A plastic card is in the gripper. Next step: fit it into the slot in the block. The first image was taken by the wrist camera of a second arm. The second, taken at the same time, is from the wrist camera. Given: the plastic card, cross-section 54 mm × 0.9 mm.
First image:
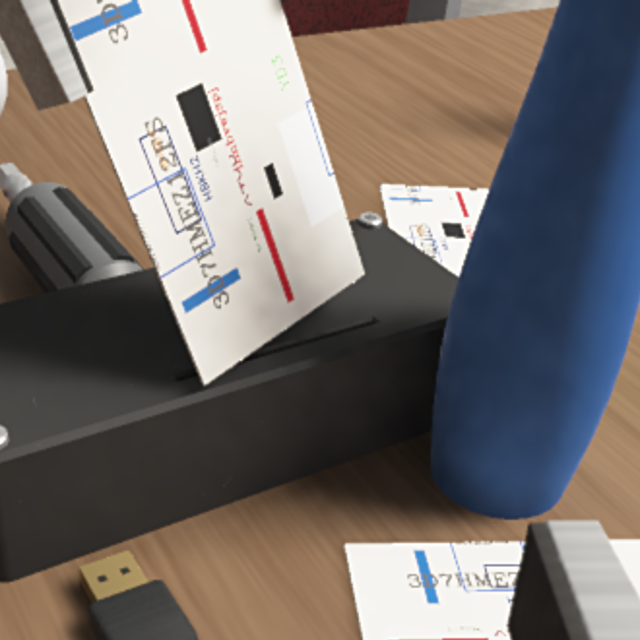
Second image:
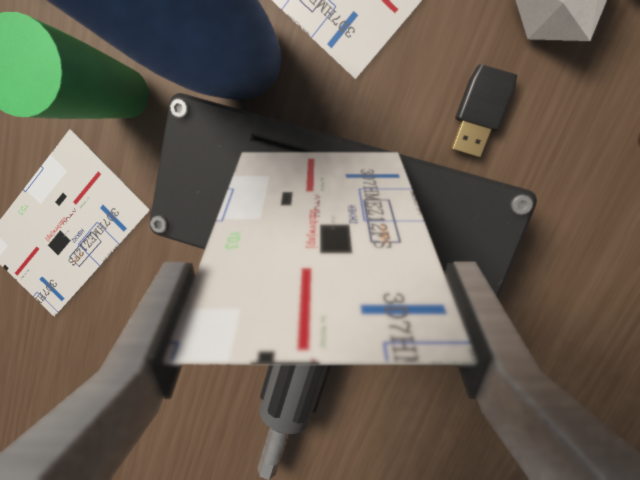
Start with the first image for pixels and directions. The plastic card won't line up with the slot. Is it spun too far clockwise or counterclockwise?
It's spun 14° too far counterclockwise.
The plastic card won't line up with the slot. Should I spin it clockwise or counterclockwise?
Spin it 14° clockwise.
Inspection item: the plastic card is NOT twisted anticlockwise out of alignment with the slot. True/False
False
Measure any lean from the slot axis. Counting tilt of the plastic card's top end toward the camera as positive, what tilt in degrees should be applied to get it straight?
11°
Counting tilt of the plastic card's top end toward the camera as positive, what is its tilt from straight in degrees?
-11°
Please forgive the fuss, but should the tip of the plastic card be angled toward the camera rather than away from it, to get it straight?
No
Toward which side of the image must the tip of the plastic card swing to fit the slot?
Left
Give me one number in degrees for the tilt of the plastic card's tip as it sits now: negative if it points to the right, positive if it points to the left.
-23°
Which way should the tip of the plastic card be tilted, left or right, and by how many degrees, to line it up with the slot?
Left, 23 degrees
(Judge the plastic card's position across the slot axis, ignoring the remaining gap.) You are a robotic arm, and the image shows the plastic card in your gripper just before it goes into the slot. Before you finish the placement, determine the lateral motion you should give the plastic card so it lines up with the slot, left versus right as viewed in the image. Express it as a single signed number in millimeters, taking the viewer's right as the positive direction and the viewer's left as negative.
-1.4 mm
